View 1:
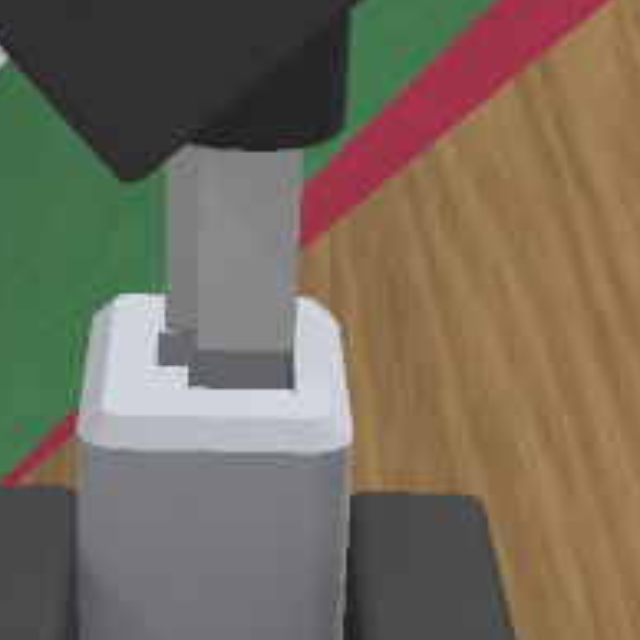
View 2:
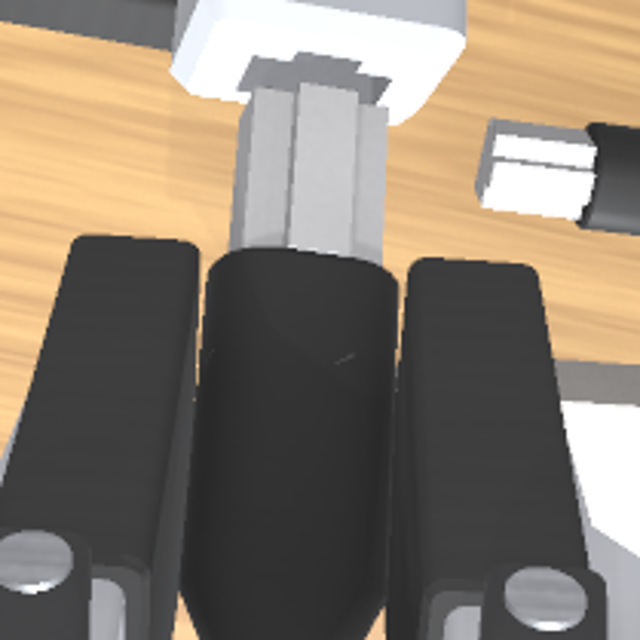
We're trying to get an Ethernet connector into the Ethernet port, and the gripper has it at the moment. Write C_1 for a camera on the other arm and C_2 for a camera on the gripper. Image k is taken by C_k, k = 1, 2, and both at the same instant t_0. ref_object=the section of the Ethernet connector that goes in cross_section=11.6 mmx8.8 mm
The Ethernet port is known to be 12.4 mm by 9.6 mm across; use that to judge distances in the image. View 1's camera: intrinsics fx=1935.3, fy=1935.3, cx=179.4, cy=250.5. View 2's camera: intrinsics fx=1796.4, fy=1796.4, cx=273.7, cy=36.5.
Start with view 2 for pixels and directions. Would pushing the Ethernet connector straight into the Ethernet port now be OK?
Yes. It's lined up and straight, so guide it straight in.
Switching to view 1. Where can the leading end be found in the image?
[244, 318]
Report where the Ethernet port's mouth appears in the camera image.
[240, 349]
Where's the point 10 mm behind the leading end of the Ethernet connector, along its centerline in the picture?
[248, 184]
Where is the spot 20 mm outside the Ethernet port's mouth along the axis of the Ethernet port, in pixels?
[248, 77]
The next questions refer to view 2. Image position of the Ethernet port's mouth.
[313, 84]
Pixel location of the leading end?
[313, 110]
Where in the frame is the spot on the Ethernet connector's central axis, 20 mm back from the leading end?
[298, 334]
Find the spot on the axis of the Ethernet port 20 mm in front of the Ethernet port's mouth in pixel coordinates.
[299, 305]
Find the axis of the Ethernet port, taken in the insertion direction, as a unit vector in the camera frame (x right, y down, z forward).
[0.07, -0.89, 0.46]
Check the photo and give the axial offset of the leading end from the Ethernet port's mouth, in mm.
2
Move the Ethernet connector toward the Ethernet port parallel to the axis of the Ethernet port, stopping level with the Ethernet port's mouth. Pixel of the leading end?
[314, 86]
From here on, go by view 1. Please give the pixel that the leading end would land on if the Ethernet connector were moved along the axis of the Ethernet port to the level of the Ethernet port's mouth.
[243, 348]
